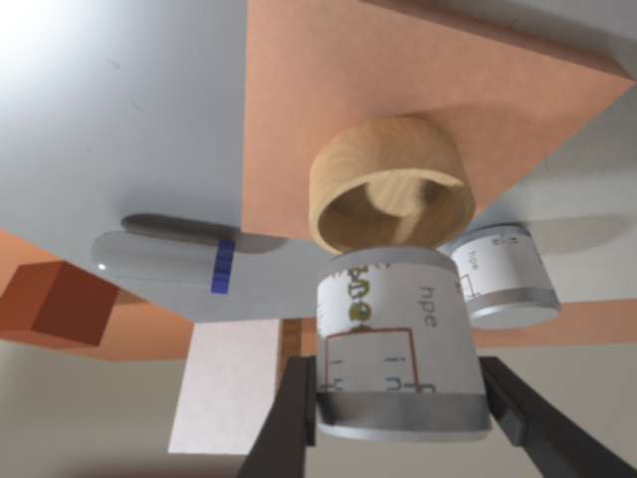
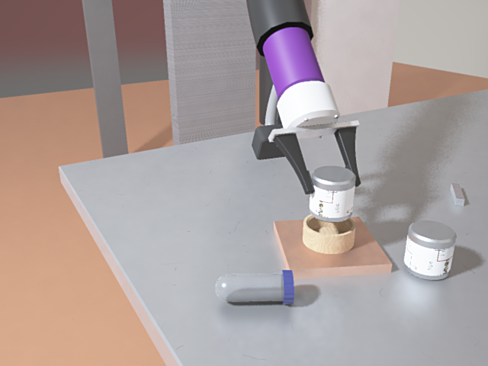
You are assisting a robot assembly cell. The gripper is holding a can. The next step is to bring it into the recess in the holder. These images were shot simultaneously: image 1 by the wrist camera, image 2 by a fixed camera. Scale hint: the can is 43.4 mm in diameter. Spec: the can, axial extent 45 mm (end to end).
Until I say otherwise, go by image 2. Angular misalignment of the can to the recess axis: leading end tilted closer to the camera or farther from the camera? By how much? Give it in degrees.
farther, 3°
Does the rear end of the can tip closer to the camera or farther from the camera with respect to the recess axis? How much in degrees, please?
closer, 3°
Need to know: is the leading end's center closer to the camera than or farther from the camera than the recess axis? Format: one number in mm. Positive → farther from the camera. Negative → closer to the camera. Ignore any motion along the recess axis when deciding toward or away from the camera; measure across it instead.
-5.0
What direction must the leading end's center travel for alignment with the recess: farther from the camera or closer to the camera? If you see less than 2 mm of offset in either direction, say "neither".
farther
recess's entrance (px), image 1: [388, 225]
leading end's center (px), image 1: [384, 271]
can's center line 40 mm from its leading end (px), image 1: [397, 412]
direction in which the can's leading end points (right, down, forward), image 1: [0.02, -0.88, 0.47]
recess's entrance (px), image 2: [329, 223]
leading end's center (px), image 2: [330, 212]
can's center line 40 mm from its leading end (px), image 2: [333, 177]
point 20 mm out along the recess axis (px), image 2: [330, 206]
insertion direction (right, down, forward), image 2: [0.01, 0.92, 0.39]
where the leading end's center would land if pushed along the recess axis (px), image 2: [329, 225]
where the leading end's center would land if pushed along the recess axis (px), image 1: [379, 232]
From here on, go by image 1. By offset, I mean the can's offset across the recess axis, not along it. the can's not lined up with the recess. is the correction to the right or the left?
to the right
